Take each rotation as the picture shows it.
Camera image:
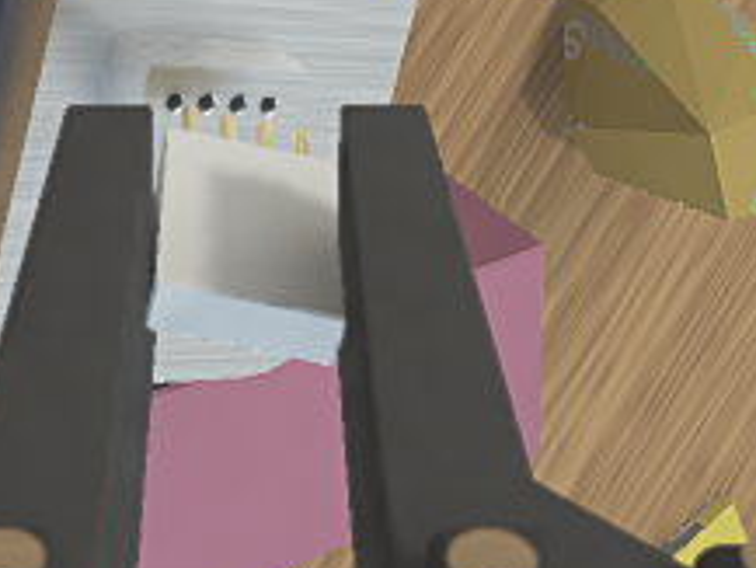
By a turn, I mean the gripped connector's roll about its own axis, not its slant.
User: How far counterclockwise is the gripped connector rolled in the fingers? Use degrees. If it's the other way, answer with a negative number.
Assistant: -13.4

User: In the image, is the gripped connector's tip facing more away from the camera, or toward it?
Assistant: away
